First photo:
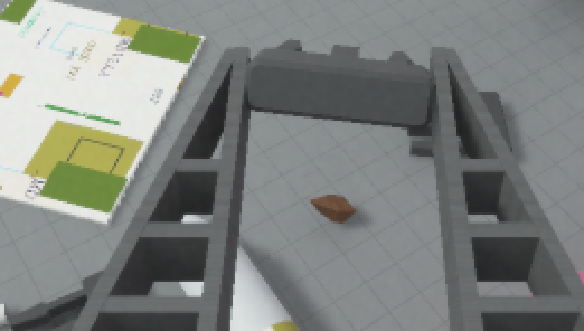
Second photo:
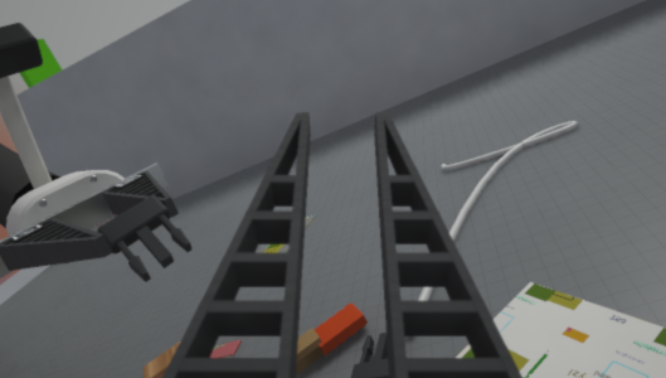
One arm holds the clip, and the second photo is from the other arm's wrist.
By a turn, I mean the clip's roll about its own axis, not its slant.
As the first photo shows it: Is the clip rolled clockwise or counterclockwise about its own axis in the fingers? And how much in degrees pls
6.2 degrees clockwise
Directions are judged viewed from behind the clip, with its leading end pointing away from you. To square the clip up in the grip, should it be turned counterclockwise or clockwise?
Counterclockwise
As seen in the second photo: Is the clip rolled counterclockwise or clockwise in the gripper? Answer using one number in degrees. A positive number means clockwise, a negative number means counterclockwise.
-6.2
